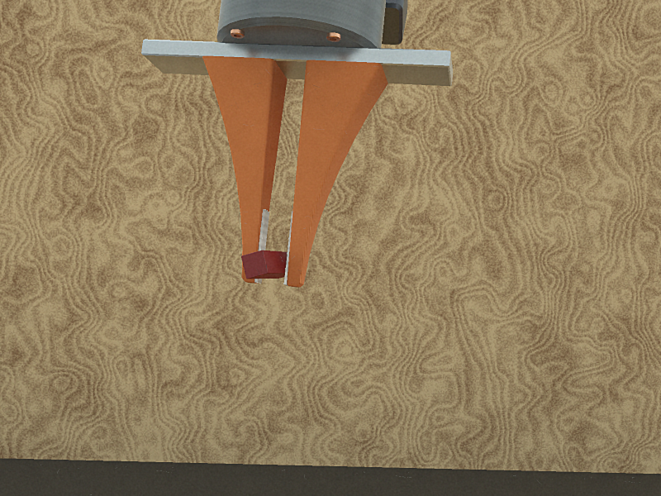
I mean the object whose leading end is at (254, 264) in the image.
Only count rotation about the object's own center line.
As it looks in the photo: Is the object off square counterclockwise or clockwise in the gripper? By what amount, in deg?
19° counterclockwise
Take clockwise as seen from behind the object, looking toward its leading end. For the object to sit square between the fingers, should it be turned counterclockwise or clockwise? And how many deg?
19° counterclockwise
